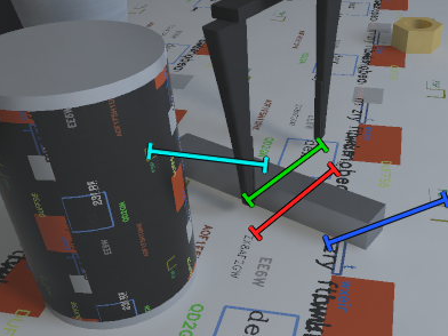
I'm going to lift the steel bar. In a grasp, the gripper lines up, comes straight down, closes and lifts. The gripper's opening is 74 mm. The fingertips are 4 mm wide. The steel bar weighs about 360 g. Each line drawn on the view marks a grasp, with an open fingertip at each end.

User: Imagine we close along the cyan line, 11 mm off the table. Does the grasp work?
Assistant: No.
